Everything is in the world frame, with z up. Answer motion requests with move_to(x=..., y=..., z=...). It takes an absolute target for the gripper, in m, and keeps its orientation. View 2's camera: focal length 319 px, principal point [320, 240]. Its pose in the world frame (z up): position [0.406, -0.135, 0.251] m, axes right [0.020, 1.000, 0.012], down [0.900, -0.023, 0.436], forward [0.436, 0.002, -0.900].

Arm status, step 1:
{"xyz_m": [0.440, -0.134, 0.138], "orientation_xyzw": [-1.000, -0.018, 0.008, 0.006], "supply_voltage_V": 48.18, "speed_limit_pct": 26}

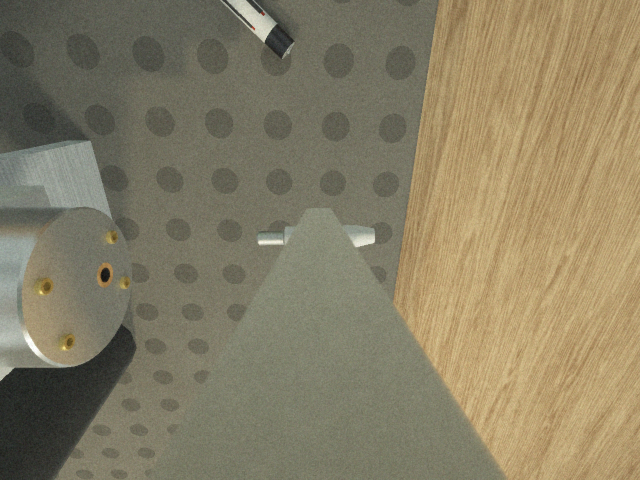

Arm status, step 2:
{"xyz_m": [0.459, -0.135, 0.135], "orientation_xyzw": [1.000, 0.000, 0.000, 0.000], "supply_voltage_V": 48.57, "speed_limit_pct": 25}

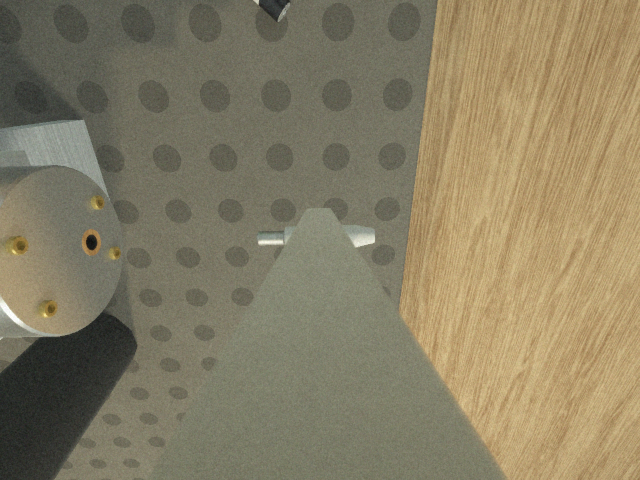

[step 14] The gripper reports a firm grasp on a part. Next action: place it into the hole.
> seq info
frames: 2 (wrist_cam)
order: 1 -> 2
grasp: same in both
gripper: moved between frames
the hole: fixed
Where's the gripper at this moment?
[0.459, -0.135, 0.135]
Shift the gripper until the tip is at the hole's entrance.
move_to(x=0.459, y=-0.199, z=0.135)
